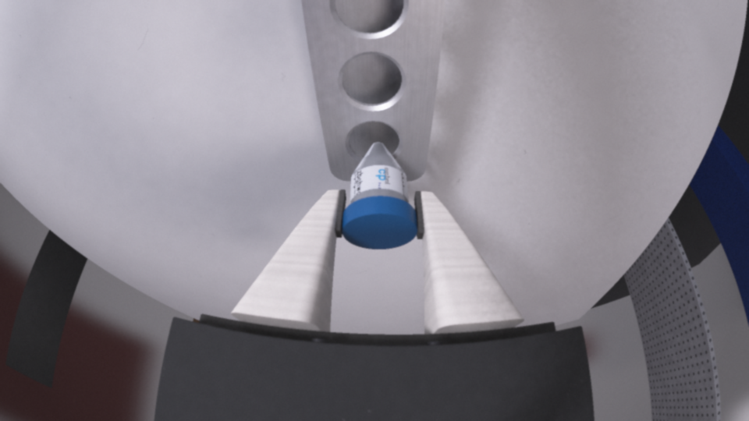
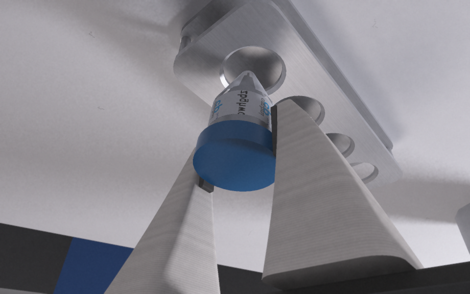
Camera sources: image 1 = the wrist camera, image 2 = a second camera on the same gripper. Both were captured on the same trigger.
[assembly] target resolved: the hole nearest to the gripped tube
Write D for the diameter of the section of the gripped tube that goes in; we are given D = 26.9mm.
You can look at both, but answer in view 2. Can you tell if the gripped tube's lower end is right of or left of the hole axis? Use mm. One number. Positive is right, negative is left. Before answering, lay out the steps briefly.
Leading end at (247, 76), hole at (252, 74)
Gap along the axis ≈ 0.4 mm
Pushed straight in, it lands at (247, 75)
Its miss has a component of 4.8 px left
Scale that way ≈ 2.12 px/mm
Offset = 4.8 / 2.12 = 2.3 mm
Answer: -2.3

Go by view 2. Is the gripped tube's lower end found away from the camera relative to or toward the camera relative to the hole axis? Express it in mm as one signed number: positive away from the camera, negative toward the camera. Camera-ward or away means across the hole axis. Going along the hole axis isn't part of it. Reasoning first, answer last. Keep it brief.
View 2: leading end at (247, 76), hole at (252, 74)
View 1: leading end at (378, 146), hole at (374, 144)
Let g be the gap along the axis, d the offset away from view 2's camera, and s the offset to the right in view 2
s ≈ -2.3 mm
In view 2 it looks 0.8 mm out along the axis: 0.64 g + 0.77 d + 0.01 s = 0.8
In view 1 it looks 0.8 mm out along the axis: 0.63 g - 0.64 d - 0.44 s = 0.8
Solving: g = 0.4 mm, d = 0.7 mm
Answer: 0.7

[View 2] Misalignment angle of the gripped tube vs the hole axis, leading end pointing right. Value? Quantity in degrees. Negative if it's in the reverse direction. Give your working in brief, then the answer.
Leading end at (247, 76)
50 mm back along its center line: (237, 160)
If it were straight, that would be at (247, 163)
The difference has a component of 9.9 px left
At about 2.68 px/mm, that's 9.9 / 2.68 = 3.7 mm
Its back end leans asin(3.7 / 50) = 4° that way, so its leading end points right
Answer: 4

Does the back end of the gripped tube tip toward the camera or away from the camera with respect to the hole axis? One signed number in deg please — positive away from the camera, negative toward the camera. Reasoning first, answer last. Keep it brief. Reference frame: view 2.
Leading end at (247, 76)
50 mm back along its center line: (237, 160)
If it were straight, that would be at (247, 163)
The difference has a component of 3.3 px toward the camera
At about 1.53 px/mm, that's 3.3 / 1.53 = 2.2 mm
Its back end leans asin(2.2 / 50) = 3° that way, so its leading end points away from the camera
Answer: -3

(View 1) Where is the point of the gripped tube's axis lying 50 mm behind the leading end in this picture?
(379, 226)

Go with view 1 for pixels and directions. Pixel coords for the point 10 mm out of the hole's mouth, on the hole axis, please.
(373, 156)

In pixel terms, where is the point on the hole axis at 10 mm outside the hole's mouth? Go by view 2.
(252, 88)

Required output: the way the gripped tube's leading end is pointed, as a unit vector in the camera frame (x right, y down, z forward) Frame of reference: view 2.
[0.10, -0.76, 0.64]

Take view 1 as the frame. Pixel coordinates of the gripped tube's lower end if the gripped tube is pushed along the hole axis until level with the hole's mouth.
(378, 145)
